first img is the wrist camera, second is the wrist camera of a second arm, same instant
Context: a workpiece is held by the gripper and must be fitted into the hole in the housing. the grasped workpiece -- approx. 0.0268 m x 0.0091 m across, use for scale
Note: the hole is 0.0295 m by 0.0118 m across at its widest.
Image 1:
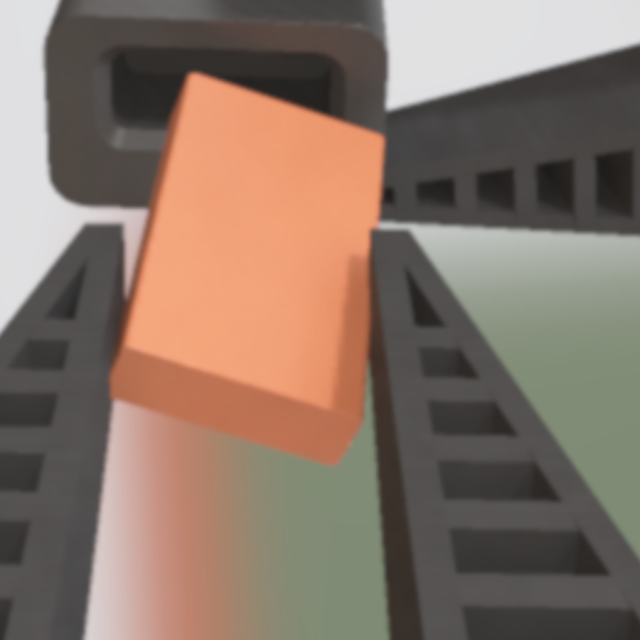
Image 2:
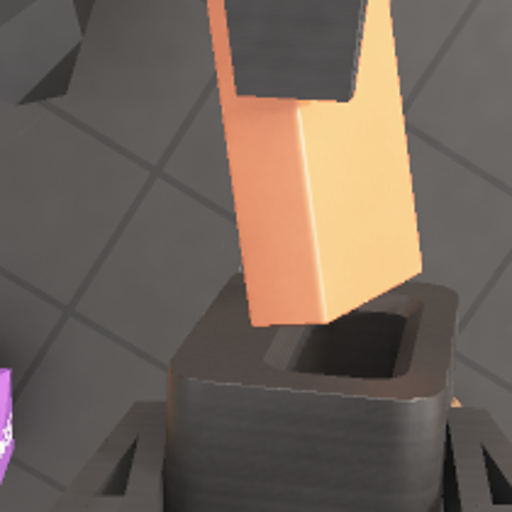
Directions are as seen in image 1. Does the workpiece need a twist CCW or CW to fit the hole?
It needs an 18° twist CCW.
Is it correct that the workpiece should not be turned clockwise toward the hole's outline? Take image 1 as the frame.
Yes
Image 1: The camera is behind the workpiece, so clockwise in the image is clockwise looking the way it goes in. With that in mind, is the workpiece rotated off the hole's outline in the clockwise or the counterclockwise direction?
It's rotated off in the clockwise direction.
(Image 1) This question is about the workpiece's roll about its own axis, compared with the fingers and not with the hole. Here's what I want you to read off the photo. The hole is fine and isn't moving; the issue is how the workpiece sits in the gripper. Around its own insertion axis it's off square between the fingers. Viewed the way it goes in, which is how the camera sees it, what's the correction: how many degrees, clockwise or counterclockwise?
17 degrees counterclockwise
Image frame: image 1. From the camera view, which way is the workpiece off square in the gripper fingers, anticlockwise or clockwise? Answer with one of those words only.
clockwise
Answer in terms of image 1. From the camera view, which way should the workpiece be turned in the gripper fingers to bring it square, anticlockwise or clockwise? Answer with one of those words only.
anticlockwise
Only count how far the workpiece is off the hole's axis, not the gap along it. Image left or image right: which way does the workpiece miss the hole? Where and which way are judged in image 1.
Image right
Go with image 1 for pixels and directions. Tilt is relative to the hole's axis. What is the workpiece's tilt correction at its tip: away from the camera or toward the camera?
The tip needs 11° away from the camera.
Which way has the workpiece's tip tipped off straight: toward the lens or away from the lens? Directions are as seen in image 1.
Toward the lens, by 11°.
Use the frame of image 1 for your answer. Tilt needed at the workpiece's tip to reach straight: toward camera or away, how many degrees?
Away, 11°
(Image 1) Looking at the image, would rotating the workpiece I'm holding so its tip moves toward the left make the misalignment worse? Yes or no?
No
